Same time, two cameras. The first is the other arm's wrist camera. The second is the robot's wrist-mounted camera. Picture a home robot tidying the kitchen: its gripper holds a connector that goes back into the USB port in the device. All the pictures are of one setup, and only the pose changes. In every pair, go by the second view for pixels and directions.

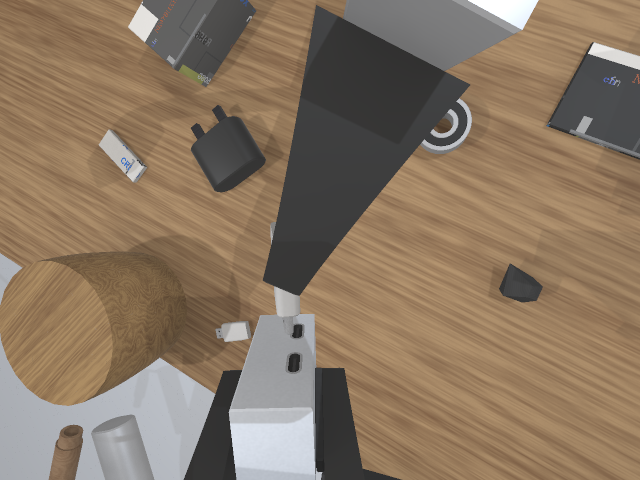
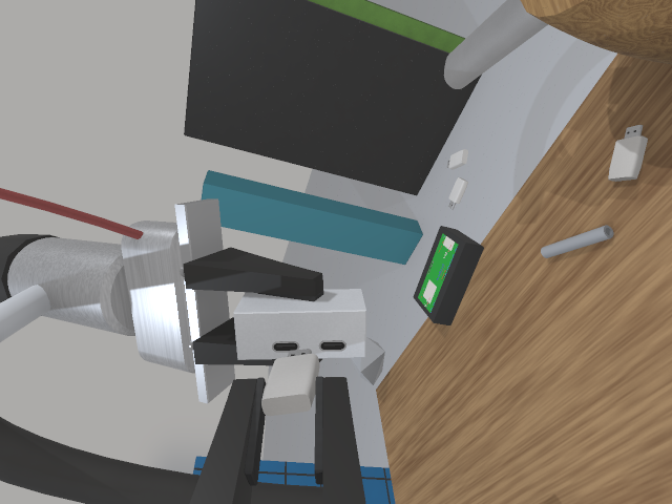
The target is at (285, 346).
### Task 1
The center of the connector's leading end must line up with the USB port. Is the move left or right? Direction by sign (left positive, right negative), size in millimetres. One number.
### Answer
5.4
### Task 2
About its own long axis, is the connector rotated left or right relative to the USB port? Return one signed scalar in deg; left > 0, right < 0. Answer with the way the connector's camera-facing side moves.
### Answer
10
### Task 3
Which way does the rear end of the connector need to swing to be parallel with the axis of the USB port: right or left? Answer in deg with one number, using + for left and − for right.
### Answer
-4
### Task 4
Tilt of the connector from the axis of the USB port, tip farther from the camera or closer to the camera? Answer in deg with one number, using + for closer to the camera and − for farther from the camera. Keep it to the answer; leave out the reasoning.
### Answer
1

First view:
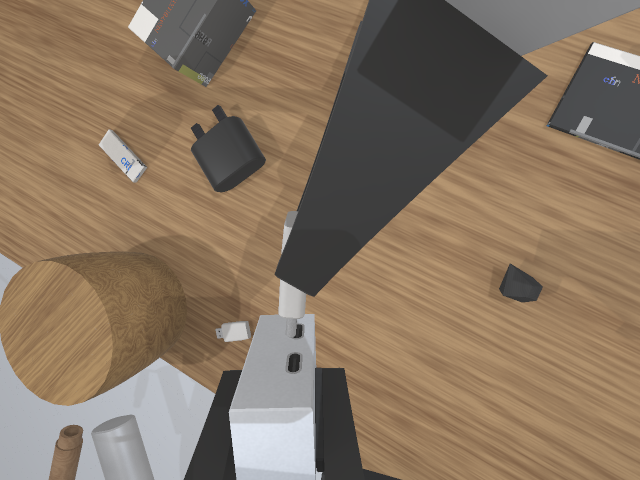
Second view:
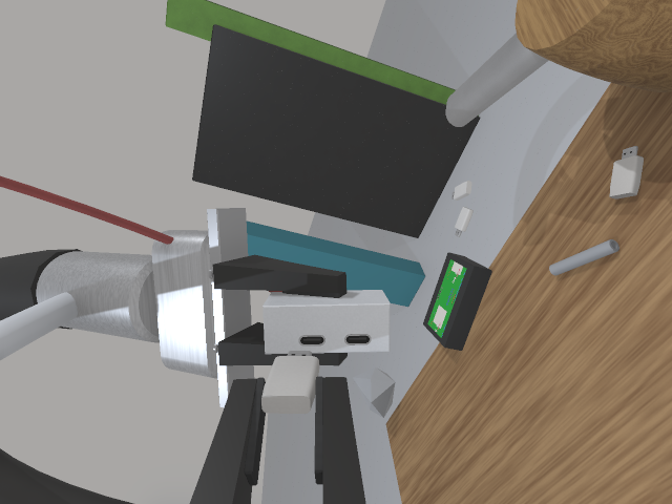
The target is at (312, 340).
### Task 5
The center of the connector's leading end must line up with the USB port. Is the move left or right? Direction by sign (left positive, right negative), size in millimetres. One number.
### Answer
-3.5
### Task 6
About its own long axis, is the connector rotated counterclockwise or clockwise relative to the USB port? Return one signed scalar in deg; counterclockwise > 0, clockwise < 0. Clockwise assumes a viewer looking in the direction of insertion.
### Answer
0
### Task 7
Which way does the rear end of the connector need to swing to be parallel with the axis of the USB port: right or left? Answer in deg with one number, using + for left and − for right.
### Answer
-3
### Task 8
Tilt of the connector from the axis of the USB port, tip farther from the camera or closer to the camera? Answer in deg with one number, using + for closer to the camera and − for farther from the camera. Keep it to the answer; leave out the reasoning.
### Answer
7

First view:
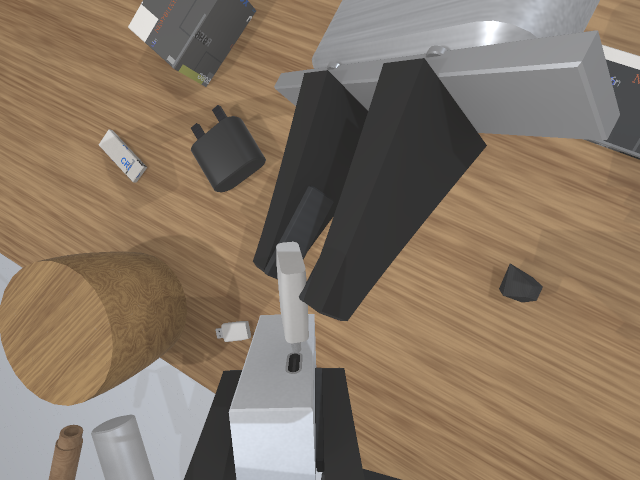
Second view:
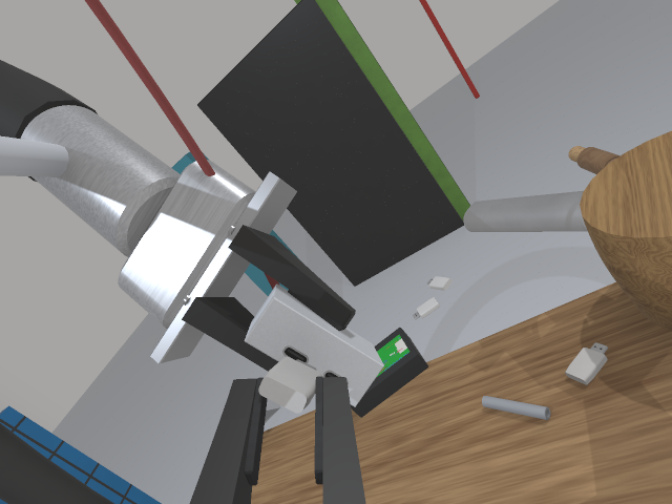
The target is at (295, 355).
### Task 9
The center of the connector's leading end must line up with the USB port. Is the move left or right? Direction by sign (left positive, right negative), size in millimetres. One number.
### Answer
3.4
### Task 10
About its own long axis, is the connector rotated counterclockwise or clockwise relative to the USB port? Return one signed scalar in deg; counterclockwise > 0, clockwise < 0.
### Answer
11
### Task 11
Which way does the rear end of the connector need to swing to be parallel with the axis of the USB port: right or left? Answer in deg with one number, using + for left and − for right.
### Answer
-14
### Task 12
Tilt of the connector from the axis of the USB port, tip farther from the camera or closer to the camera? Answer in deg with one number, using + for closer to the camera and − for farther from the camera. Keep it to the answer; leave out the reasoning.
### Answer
-9

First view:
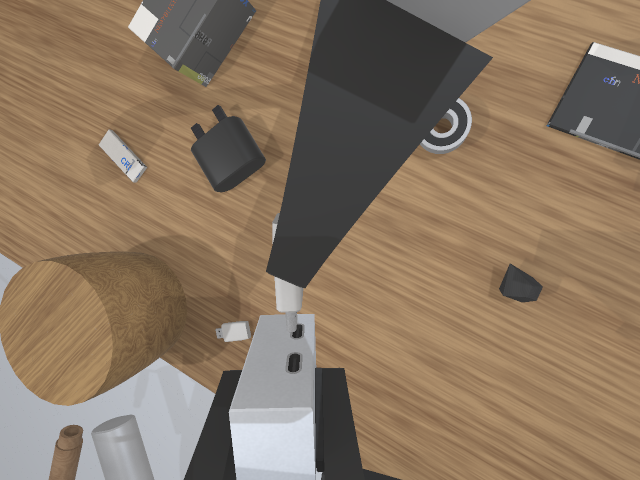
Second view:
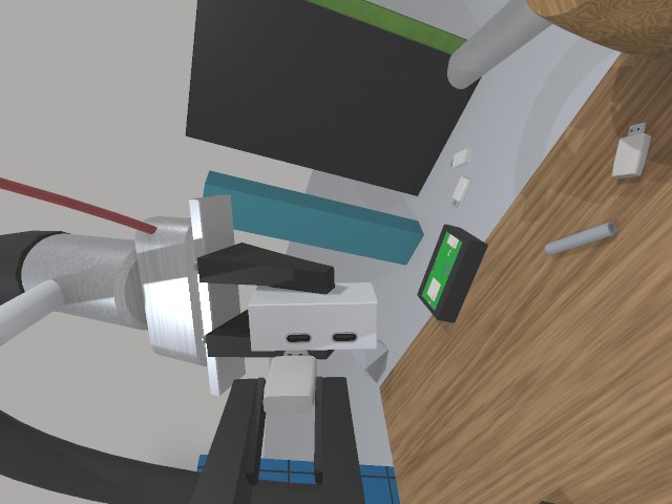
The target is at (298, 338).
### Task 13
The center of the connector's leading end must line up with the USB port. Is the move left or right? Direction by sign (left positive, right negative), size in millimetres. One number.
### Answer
0.0
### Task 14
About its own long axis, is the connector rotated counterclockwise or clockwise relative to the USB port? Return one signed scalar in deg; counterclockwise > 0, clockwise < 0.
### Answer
0
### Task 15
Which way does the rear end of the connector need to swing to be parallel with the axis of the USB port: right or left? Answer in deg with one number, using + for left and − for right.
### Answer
0
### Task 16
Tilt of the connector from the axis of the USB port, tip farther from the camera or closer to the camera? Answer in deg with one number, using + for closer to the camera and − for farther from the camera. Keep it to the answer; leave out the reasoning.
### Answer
0

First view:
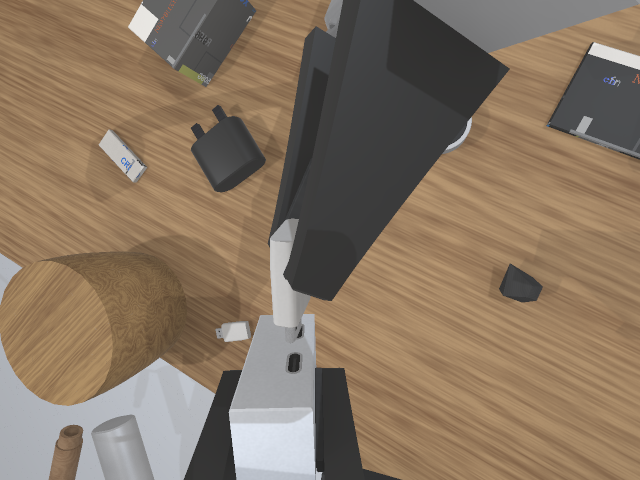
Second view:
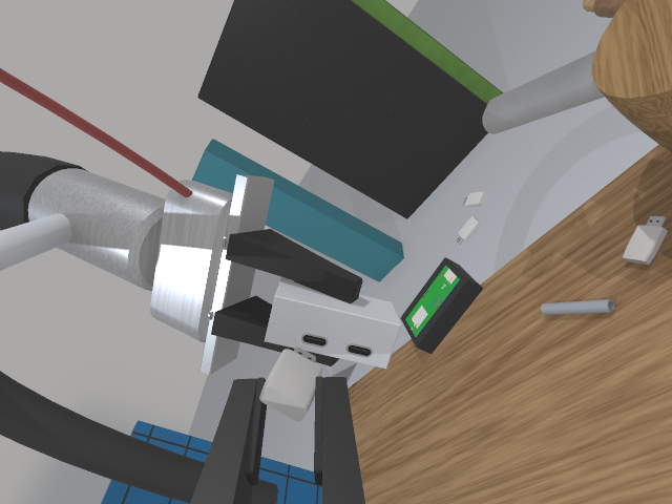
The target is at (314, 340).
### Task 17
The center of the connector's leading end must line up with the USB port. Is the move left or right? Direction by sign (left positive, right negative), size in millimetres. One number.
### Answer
-2.8
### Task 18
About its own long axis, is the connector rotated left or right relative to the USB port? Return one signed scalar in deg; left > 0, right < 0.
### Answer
-13
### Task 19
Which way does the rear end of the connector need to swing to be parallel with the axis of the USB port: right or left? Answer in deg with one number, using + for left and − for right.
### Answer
-9

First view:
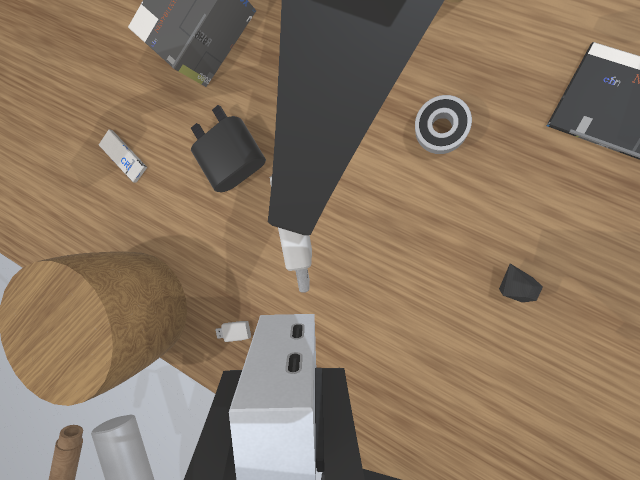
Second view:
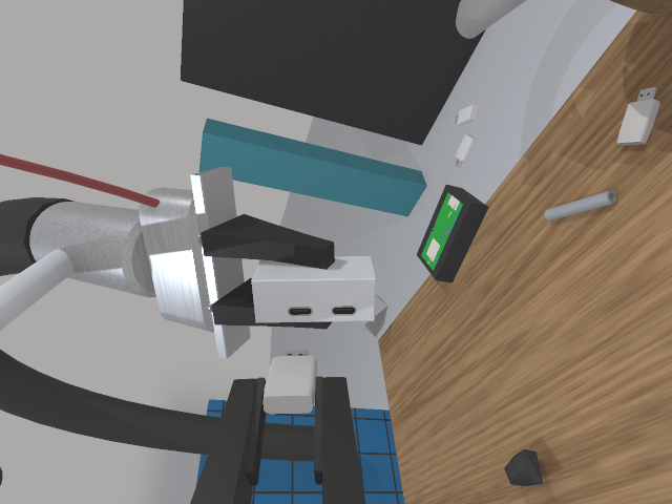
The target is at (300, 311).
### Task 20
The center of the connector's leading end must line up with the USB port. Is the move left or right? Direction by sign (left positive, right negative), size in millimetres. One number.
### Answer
0.6
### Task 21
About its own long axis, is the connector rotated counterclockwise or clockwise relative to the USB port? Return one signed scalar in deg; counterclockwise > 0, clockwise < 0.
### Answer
0
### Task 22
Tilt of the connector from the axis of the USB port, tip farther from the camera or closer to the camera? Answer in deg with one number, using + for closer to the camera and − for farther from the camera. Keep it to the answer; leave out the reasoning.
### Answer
-7
